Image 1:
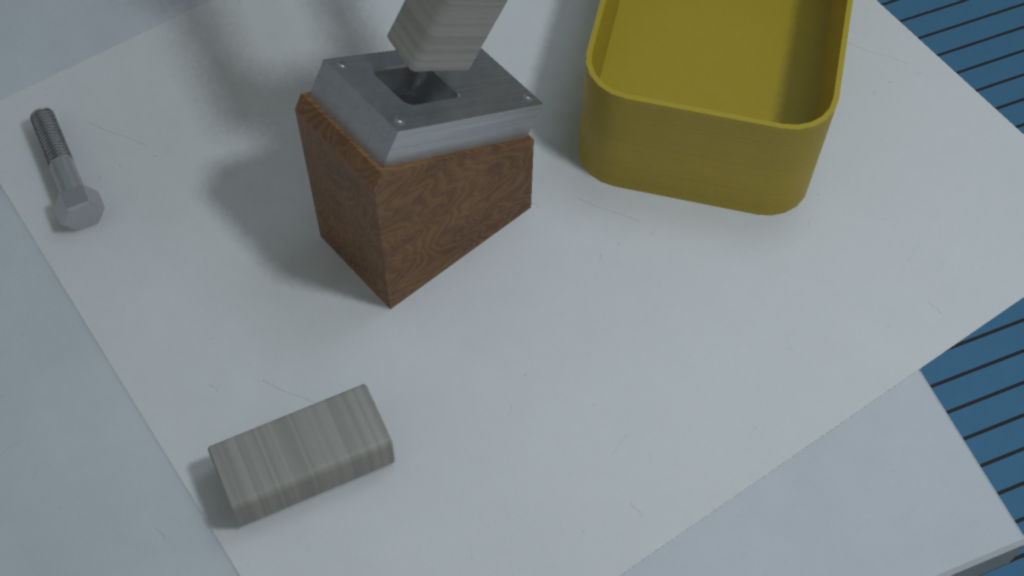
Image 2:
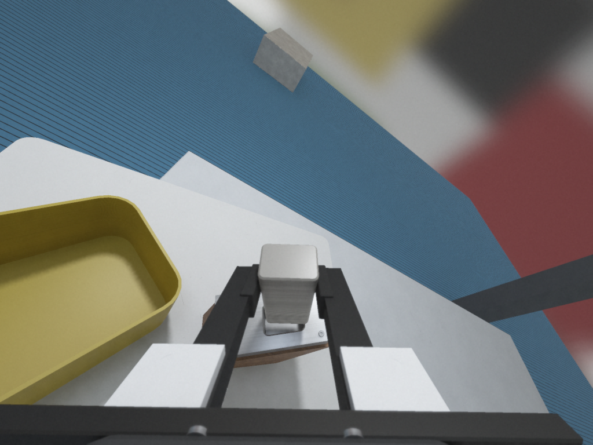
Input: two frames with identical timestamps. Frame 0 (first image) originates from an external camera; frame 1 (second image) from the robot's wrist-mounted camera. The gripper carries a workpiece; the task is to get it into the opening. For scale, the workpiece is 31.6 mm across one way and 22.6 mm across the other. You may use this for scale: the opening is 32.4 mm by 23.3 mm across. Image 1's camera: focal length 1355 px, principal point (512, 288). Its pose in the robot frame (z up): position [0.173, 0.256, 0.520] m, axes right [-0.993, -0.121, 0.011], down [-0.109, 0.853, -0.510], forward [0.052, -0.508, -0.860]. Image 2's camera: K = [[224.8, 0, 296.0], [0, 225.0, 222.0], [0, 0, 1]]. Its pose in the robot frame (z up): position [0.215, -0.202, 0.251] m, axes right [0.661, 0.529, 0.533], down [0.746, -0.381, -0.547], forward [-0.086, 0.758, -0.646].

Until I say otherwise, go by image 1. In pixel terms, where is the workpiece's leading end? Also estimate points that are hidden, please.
(427, 53)
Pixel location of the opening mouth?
(417, 82)
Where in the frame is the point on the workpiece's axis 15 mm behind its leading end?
(443, 24)
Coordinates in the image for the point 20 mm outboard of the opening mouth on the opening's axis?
(435, 42)
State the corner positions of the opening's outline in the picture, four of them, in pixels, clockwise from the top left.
(371, 70), (426, 62), (461, 95), (407, 104)
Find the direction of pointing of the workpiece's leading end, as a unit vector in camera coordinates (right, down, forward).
[-0.44, 0.65, 0.61]
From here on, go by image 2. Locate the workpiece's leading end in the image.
(287, 308)
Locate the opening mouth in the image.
(283, 317)
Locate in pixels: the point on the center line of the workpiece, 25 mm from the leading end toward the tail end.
(288, 295)
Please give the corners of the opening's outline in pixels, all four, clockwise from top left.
(262, 305), (300, 300), (304, 329), (264, 335)
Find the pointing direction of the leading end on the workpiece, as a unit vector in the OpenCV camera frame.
[-0.04, 0.66, 0.75]
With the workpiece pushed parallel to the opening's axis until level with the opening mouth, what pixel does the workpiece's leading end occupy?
(287, 314)
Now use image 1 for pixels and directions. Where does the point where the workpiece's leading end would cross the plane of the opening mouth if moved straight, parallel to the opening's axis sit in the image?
(413, 86)
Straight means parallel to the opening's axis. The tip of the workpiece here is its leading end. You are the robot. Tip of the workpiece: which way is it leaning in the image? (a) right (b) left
b
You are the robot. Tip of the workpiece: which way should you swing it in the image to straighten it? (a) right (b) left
a
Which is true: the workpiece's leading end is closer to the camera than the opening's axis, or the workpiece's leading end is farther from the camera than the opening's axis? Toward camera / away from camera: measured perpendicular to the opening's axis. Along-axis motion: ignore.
closer
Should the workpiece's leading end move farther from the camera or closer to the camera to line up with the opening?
farther
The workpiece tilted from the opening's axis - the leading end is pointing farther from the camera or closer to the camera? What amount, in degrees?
4.6 degrees farther
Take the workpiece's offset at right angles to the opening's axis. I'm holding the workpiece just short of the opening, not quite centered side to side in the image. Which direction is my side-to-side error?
Leftward.
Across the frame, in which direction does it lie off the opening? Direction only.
left
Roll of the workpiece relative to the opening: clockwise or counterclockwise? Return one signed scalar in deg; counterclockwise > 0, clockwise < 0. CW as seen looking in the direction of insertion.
-8.9
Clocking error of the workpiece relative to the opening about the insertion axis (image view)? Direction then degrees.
CW 8.9 deg
